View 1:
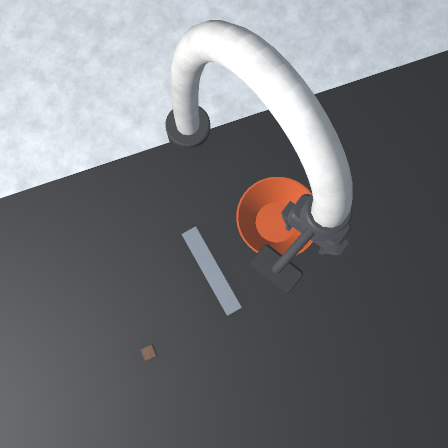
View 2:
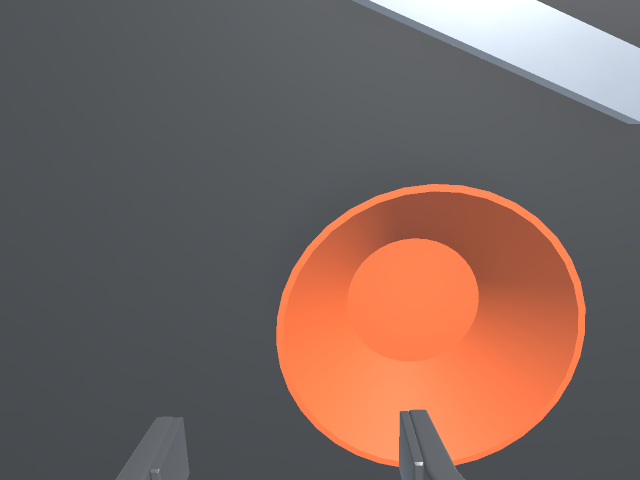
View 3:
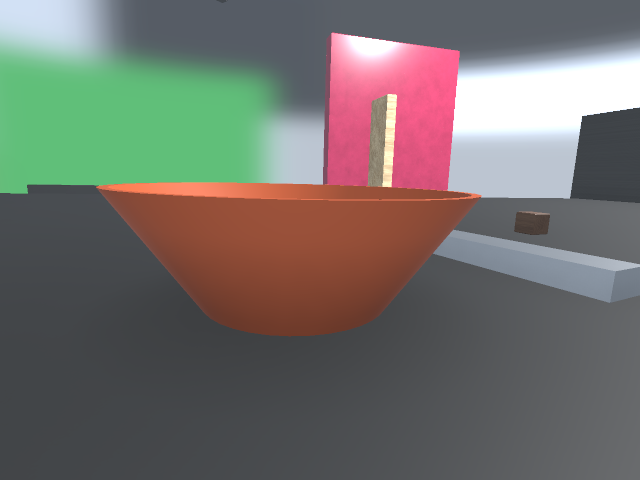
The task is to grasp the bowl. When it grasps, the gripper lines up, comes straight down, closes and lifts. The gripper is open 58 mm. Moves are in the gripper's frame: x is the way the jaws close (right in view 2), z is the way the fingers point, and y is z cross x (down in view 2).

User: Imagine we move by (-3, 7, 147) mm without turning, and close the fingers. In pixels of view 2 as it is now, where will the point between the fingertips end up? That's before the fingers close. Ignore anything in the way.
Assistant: (301, 284)

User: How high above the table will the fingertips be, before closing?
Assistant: 20 mm

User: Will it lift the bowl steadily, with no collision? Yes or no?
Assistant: No
